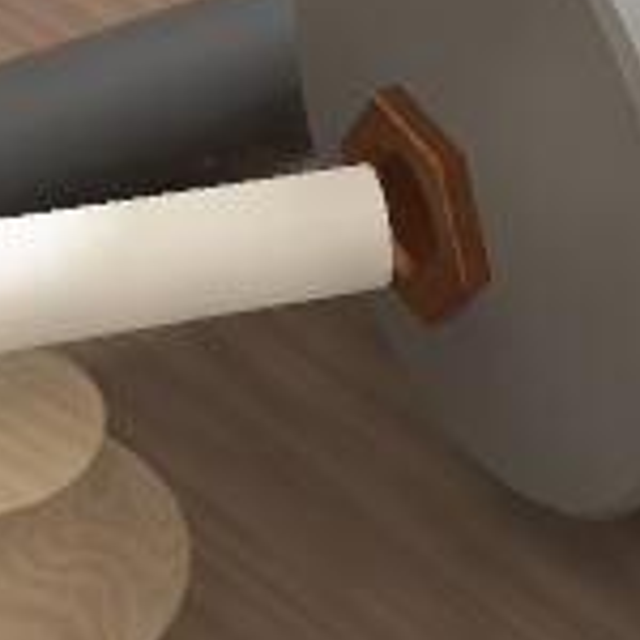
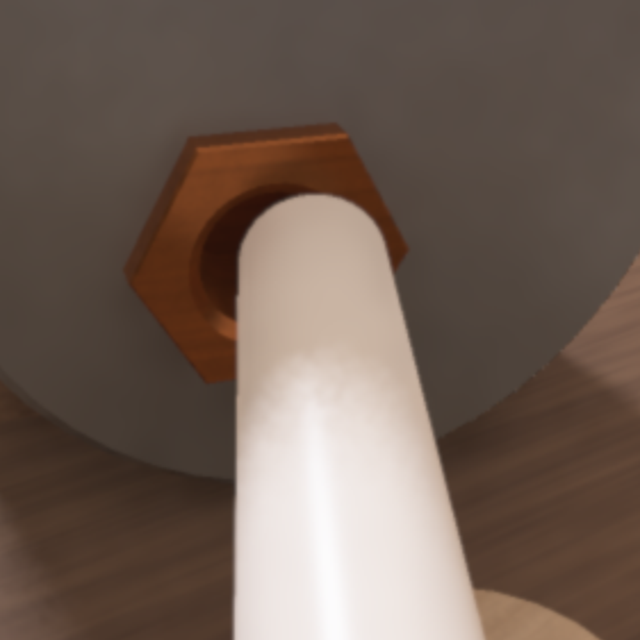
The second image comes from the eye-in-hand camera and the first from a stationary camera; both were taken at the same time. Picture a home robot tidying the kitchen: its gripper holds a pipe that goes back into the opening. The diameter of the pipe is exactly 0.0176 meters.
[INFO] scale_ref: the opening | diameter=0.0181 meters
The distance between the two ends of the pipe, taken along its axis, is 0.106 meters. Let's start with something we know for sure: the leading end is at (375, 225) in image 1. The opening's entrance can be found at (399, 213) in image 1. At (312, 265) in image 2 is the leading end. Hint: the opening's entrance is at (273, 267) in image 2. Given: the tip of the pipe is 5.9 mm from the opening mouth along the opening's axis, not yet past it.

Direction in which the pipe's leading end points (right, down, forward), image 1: [0.95, -0.13, 0.29]
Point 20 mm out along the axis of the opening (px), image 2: (322, 343)
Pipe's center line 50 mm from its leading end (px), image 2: (344, 531)
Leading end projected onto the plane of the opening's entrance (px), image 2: (298, 245)
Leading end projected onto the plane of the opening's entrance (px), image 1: (411, 212)
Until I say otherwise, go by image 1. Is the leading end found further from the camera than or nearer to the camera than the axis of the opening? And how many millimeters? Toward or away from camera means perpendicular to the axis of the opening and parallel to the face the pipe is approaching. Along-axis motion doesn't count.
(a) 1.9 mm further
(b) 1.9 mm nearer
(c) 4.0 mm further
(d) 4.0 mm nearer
d
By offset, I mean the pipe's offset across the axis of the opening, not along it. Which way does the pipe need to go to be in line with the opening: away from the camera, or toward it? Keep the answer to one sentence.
It needs to go away from the camera.
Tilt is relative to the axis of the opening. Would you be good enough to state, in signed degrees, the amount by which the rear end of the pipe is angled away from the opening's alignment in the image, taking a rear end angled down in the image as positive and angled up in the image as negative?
-10.0°
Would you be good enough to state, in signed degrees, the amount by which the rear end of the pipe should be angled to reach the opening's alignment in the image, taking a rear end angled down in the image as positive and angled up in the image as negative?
+10.0°
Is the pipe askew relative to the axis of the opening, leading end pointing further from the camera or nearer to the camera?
Nearer
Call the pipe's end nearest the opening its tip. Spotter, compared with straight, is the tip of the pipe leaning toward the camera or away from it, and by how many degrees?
Toward the camera, 10.1°
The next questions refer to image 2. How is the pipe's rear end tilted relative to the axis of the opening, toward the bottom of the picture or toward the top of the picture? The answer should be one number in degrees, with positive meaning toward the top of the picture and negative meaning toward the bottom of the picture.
-0.3
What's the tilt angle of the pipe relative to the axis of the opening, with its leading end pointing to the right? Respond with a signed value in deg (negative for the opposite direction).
14.2
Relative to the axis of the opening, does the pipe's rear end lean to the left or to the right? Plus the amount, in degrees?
Left, 14.2°
